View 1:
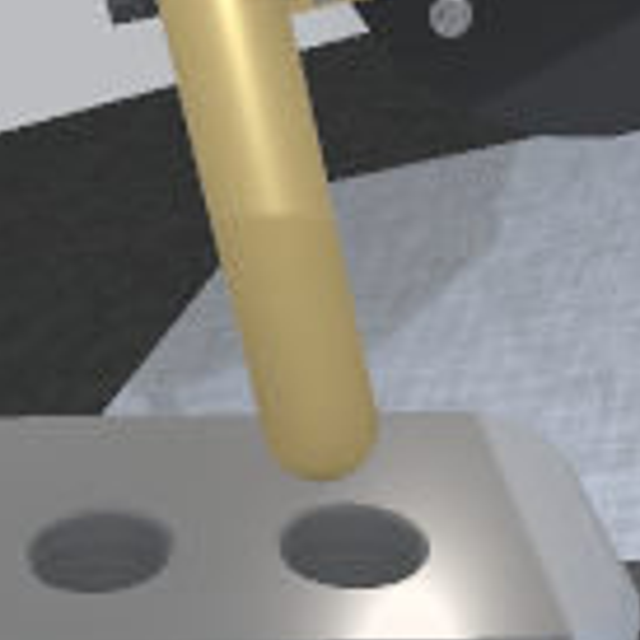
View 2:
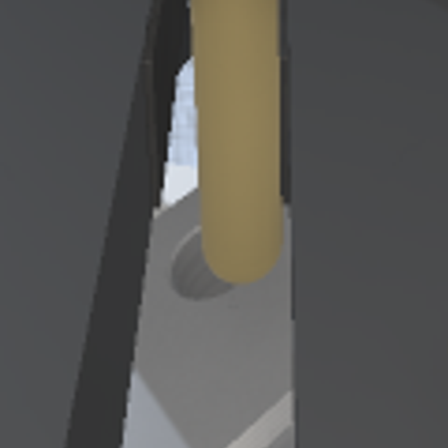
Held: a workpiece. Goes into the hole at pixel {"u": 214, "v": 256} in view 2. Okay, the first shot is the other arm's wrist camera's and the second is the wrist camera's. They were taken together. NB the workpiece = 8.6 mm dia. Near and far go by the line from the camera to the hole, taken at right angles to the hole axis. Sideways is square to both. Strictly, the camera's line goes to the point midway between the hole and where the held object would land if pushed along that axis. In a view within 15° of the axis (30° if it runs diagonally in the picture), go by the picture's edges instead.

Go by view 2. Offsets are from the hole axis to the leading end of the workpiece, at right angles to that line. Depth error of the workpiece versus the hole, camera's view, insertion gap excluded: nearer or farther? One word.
nearer
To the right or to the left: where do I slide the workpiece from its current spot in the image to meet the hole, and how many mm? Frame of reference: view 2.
To the left, 2.3 mm
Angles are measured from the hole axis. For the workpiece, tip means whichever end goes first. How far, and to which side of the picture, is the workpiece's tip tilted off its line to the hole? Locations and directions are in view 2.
15.0° to the left
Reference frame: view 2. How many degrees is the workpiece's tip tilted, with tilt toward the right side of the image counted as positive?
-15.0°
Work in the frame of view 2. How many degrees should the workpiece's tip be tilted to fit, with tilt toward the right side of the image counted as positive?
15.0°
